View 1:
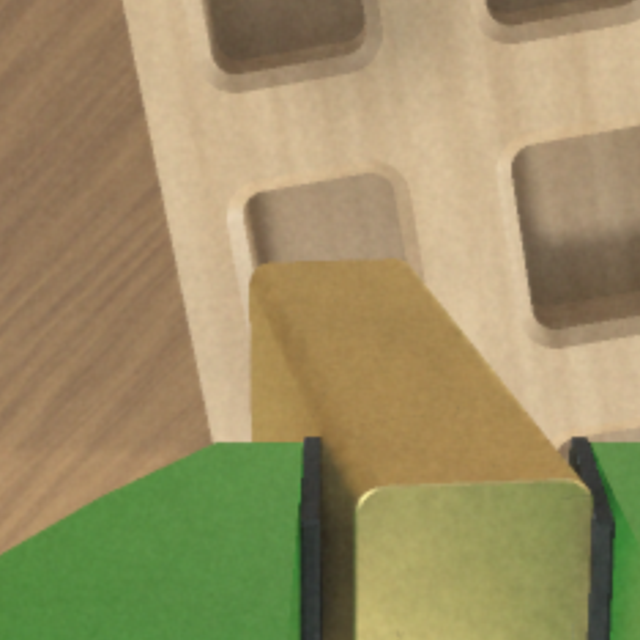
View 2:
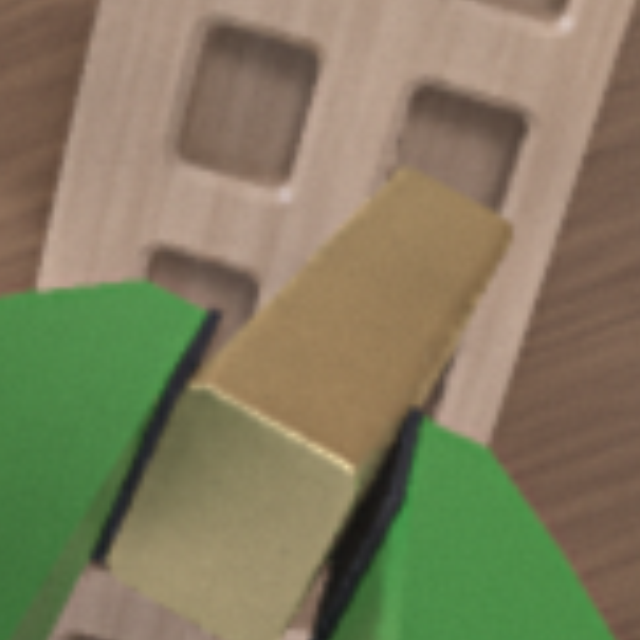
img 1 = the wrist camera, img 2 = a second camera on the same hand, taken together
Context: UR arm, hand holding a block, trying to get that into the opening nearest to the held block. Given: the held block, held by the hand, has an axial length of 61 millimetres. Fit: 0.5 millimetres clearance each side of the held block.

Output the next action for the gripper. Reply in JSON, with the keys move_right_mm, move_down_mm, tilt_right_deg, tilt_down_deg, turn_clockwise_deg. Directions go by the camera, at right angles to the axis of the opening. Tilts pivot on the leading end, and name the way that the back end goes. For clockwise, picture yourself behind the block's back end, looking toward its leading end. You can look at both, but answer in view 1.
{"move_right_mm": -0.3, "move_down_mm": 0.9, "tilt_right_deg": -8, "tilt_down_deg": 2, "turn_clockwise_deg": -10}
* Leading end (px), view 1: (332, 363)
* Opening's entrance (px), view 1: (331, 278)
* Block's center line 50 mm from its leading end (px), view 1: (439, 563)
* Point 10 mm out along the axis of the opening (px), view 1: (330, 305)
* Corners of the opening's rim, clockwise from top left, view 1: (237, 198), (390, 172), (422, 356), (273, 382)
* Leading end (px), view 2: (423, 265)
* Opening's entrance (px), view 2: (451, 173)
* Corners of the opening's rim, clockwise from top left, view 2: (414, 83), (533, 120), (488, 260), (372, 225)
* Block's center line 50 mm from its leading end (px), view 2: (275, 461)
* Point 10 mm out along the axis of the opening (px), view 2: (445, 196)
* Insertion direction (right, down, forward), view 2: [0.00, -0.34, 0.94]
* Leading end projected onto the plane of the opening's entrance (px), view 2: (445, 178)
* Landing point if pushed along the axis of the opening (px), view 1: (334, 269)

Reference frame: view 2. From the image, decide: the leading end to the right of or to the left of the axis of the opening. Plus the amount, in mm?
Left, 0.5 mm
